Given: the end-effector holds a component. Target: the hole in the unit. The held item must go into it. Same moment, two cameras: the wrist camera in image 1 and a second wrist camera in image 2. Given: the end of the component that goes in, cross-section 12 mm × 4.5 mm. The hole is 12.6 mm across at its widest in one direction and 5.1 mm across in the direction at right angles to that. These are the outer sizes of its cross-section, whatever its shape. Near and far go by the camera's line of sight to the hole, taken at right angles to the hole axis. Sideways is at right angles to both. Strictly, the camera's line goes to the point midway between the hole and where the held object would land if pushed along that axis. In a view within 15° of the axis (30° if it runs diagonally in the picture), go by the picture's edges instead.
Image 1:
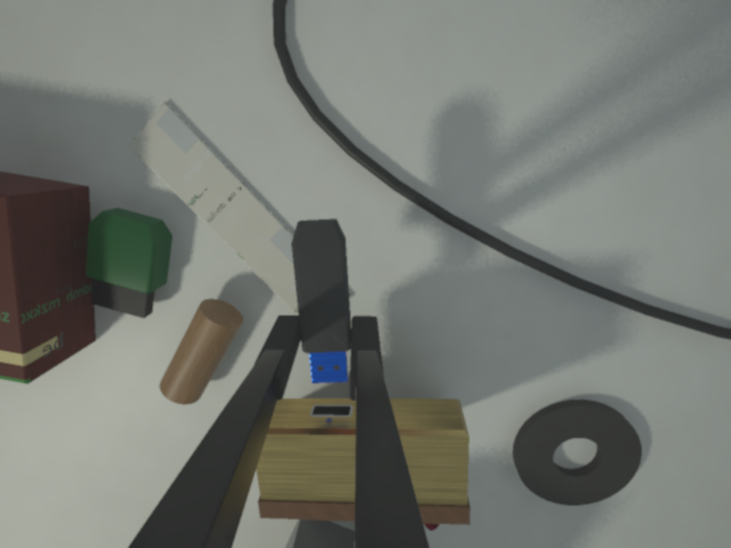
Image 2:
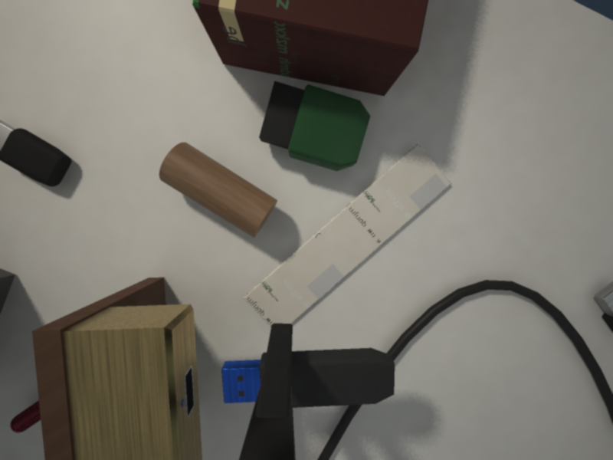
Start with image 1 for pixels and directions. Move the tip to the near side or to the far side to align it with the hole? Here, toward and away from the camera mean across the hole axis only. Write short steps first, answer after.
Image 1: tip at (330, 379), hole at (331, 410)
Image 2: tip at (224, 382), hole at (189, 391)
Let g be the gap along the axis, d the offset away from image 1's camera, and s the offset to the right in image 1
s ≈ 0.4 mm
In image 1 it looks 9.9 mm out along the axis: 0.82 g + 0.57 d = 9.9
In image 2 it looks -2.1 mm across the axis (down is positive): -0.7 d + 0.72 s = -2.1
Solving: g = 9.7 mm, d = 3.4 mm
Final answer: Near side

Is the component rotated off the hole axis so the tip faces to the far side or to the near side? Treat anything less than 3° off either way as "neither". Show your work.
If it were straight, the component would be seen about 59° from end-on
It's seen about 59° from end-on
Its tail end leans 59 - 59 = 0°
Final answer: neither

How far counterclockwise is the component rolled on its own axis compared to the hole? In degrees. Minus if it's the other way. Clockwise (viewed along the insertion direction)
5
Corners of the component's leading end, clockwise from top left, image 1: (313, 376), (348, 375), (347, 382), (311, 384)
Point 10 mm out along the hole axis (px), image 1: (329, 384)
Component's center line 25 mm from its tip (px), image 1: (324, 310)
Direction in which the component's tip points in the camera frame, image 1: [0.05, 0.96, 0.28]
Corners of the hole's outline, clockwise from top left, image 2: (191, 366), (193, 405), (187, 416), (185, 376)
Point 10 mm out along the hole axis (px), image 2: (222, 389)
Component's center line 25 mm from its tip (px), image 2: (302, 378)
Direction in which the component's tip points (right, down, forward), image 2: [-1.00, 0.03, -0.03]
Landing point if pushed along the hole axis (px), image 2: (193, 383)
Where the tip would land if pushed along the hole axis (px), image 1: (332, 404)
